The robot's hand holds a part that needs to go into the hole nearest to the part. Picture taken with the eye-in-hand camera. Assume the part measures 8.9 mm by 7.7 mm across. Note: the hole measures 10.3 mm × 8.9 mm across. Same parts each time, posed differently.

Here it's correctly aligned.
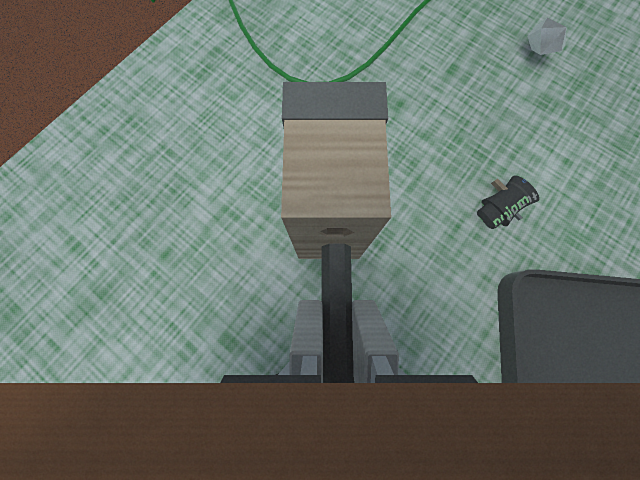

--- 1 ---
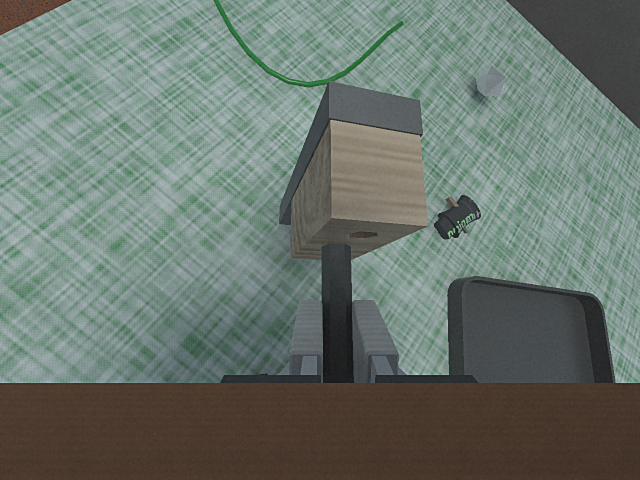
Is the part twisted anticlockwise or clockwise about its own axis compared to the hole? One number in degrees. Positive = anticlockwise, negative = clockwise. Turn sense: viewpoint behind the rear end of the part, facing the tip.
15
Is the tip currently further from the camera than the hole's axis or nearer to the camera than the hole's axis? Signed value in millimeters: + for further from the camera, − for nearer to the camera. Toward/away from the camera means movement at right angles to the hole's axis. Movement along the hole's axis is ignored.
-3.6
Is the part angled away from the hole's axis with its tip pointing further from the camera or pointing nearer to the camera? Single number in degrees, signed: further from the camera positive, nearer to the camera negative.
0
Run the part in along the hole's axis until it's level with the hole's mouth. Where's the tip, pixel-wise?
x=336, y=233
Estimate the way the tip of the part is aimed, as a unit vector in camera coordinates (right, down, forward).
[0.00, -0.97, 0.23]
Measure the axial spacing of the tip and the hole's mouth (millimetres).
4.0

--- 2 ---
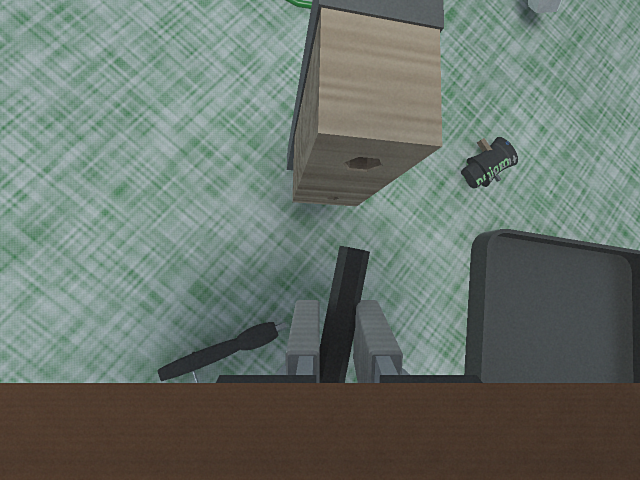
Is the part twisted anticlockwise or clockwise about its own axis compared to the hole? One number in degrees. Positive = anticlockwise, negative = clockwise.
11
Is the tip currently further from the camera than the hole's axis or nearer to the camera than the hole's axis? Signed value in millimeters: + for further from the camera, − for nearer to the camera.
7.7
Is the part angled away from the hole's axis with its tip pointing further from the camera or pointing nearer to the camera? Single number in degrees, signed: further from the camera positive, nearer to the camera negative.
-3
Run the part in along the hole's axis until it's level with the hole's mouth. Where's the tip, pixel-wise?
x=355, y=174
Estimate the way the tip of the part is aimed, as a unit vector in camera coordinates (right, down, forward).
[0.20, -0.98, 0.04]
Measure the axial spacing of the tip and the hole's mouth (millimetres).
21.9

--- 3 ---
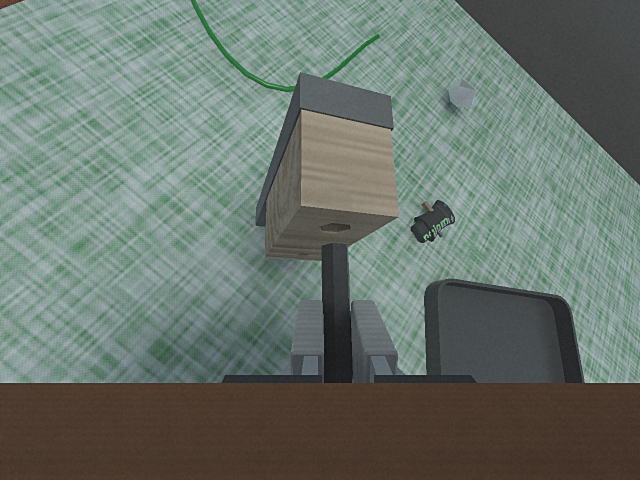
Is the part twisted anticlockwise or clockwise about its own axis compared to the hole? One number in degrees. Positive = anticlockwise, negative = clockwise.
0
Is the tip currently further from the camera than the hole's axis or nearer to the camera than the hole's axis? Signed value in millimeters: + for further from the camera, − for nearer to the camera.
0.1
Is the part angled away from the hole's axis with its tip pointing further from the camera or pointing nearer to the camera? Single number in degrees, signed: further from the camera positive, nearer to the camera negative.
0
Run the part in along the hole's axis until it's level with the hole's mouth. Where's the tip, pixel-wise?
x=334, y=228
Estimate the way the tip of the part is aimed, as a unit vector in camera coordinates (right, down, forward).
[-0.01, -0.96, 0.28]
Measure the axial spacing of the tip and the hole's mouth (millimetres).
5.7

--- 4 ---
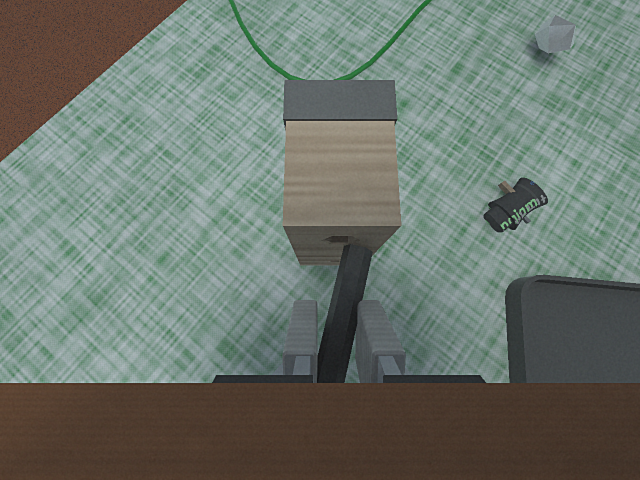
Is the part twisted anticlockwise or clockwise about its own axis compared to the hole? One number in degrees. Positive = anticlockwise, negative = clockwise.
9
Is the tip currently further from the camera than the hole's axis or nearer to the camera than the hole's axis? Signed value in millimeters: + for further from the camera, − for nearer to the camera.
5.0
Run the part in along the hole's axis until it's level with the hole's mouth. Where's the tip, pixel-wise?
x=358, y=243
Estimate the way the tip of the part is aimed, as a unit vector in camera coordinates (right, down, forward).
[0.25, -0.94, 0.22]
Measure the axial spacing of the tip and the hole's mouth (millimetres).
1.5

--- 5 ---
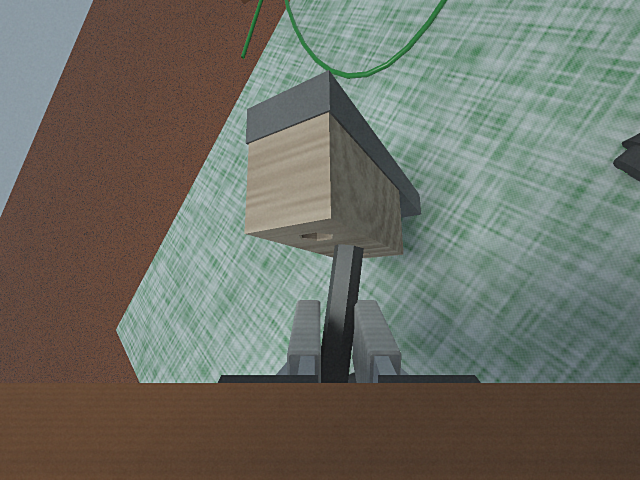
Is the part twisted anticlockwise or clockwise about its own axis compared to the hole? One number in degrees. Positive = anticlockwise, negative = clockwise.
-14
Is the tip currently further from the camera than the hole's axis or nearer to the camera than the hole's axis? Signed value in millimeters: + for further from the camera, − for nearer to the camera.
-1.3
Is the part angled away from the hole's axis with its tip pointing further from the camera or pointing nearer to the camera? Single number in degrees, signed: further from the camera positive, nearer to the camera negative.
-4
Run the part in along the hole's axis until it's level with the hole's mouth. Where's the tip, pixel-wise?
x=348, y=235
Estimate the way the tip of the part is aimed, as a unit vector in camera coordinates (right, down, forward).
[0.14, -0.98, 0.14]
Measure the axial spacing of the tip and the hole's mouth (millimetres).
3.5

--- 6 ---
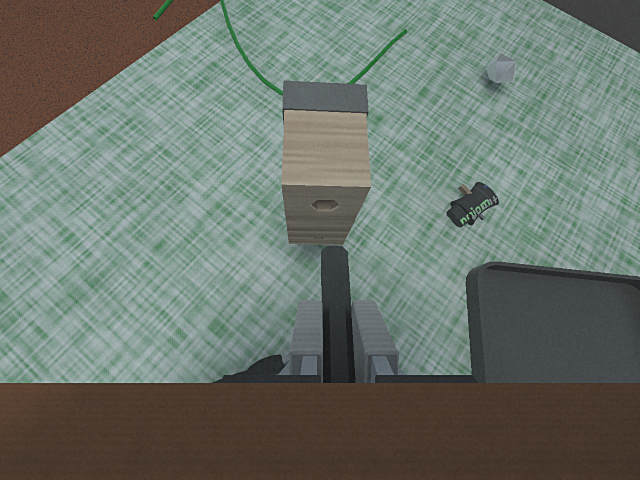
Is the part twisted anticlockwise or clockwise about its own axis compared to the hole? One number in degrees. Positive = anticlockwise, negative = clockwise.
4
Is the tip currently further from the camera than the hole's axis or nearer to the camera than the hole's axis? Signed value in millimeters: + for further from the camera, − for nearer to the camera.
-4.0
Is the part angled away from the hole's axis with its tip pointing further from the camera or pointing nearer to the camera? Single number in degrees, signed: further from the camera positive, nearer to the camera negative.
14
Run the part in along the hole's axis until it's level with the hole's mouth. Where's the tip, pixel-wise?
x=333, y=200
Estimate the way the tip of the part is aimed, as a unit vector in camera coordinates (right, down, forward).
[-0.01, -0.85, 0.52]
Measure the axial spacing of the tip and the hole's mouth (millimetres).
18.4
